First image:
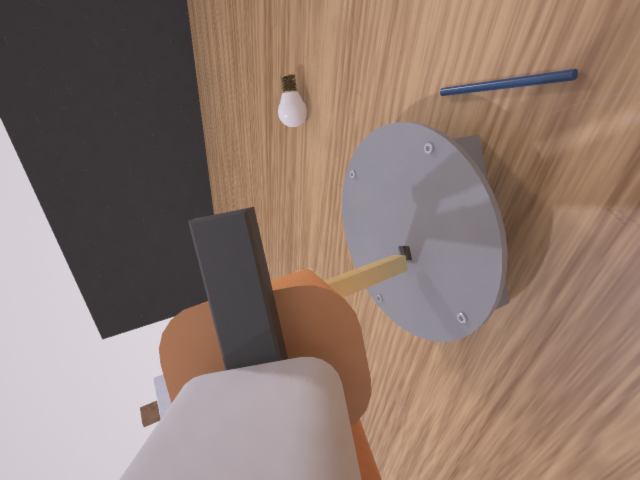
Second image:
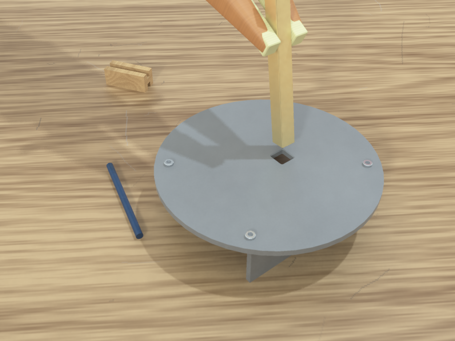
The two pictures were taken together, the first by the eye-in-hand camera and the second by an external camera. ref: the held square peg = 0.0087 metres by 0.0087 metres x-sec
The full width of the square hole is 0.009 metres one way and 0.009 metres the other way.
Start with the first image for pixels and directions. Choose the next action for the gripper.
Tilt the held square peg's back end 8° farther from the camera, pivoting on its tip. Twist it 3° counterclockwise, as seen from its back end. Shift the held square peg 3.7 mm up in the image and 2.1 mm farther from the camera. Then slide it straight in.

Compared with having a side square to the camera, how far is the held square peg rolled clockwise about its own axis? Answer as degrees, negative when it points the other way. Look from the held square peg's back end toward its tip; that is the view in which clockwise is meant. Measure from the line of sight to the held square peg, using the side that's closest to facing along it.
20
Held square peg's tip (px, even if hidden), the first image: [401, 262]
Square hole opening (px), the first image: [405, 254]
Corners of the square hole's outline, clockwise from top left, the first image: [398, 246], [408, 246], [412, 262], [401, 261]
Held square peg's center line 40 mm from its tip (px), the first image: [345, 284]
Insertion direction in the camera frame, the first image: [0.87, -0.24, 0.43]
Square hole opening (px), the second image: [282, 156]
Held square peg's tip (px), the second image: [283, 142]
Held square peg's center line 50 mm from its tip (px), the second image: [279, 56]
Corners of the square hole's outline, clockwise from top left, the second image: [270, 155], [282, 148], [294, 157], [281, 164]
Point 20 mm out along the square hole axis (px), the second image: [284, 126]
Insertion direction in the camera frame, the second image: [-0.01, 0.75, 0.66]
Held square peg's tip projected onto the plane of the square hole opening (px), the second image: [282, 151]
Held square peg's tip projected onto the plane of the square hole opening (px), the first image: [409, 259]

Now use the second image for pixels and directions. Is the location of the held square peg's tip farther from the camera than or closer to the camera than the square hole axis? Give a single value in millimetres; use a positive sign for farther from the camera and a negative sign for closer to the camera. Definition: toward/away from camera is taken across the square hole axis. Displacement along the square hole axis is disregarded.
4.3

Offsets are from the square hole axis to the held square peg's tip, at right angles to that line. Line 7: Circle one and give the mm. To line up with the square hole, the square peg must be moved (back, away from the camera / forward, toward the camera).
Forward, toward the camera, 4.3 mm
